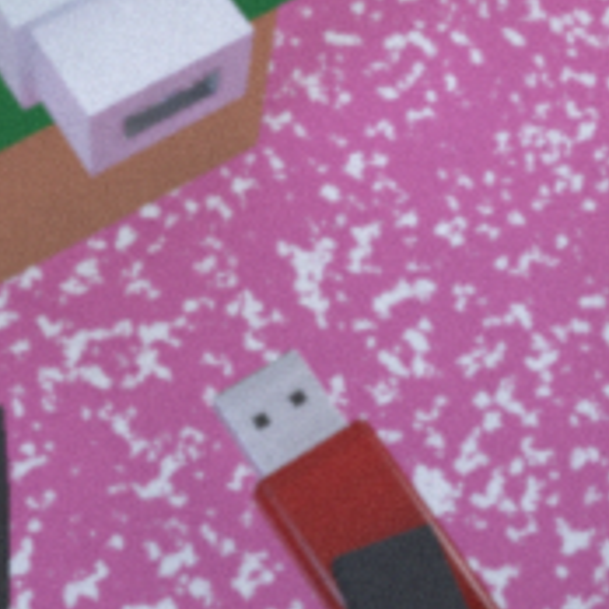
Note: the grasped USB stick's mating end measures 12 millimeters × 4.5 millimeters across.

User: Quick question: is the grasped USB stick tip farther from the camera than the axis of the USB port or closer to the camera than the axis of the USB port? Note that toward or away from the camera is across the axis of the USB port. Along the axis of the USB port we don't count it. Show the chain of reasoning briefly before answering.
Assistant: Tip at (252, 377), USB port at (171, 104)
Gap along the axis ≈ 25.7 mm
Pushed straight in, it lands at (144, 217)
Its miss has a component of 76.8 px farther from the camera
Scale that way ≈ 3.22 px/mm
Offset = 76.8 / 3.22 = 23.9 mm
=> Farther
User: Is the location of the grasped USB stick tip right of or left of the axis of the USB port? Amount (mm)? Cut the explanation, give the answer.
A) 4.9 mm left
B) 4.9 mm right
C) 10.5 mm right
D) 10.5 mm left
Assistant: D
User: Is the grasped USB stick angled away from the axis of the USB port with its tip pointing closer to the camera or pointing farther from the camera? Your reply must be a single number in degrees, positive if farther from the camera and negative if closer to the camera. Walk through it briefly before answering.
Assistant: If it were straight, the grasped USB stick would be seen about 77° from end-on
It's seen about 77° from end-on
Its rear end leans 77 - 77 = 0°
=> 0
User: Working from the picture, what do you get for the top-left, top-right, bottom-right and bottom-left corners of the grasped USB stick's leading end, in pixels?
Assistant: (212, 397), (295, 347), (291, 359), (210, 408)
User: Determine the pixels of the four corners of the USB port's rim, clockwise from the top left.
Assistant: (123, 118), (219, 68), (216, 91), (123, 141)
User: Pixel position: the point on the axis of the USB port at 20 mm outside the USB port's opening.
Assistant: (269, 241)
